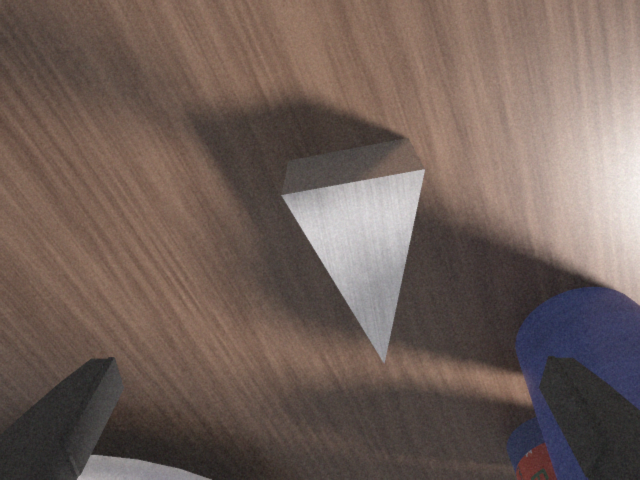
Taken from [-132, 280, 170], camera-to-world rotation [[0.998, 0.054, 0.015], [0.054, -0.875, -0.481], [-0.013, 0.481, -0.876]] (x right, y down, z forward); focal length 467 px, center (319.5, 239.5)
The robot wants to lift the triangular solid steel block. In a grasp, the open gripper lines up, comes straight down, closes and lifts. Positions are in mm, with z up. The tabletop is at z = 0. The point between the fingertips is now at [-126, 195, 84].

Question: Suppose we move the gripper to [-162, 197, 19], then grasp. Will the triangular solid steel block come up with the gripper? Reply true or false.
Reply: false

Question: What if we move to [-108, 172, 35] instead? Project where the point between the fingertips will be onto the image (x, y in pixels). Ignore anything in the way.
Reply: [373, 322]

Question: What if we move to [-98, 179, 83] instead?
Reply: [429, 420]
